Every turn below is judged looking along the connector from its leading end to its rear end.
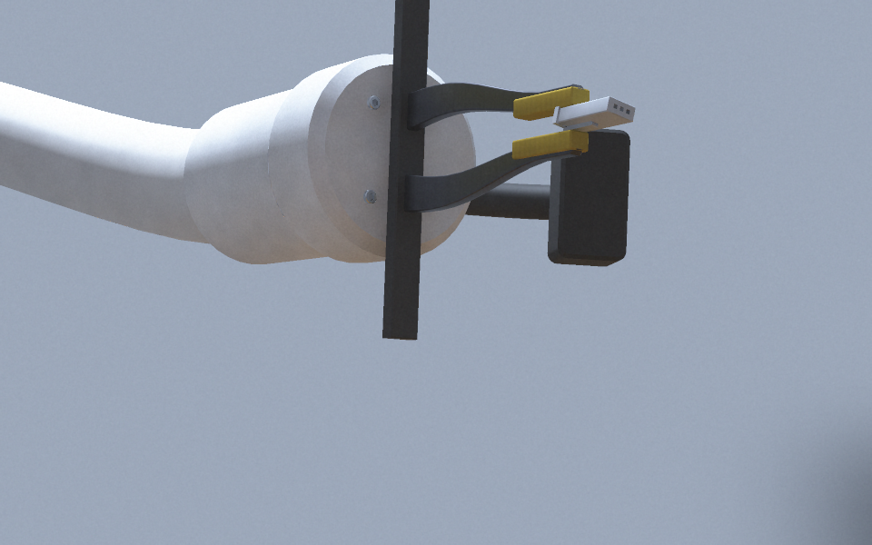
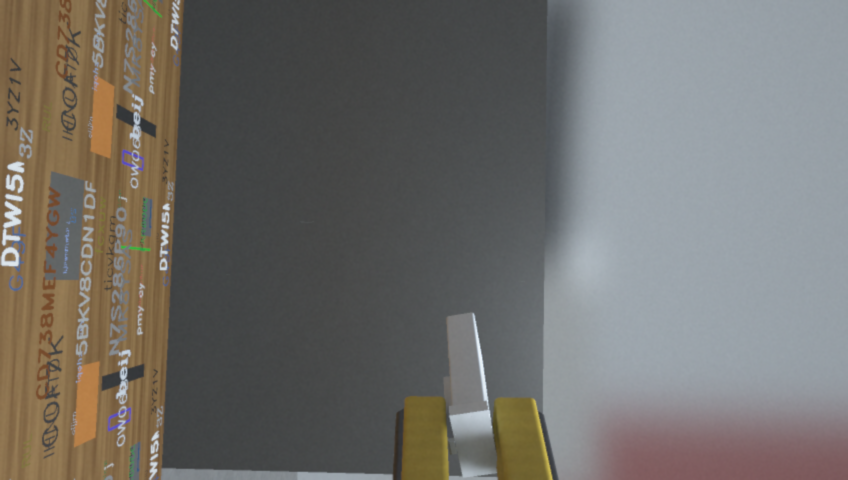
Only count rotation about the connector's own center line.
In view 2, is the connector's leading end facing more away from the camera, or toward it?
away
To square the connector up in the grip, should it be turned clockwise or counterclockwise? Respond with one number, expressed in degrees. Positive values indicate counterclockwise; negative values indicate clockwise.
+12
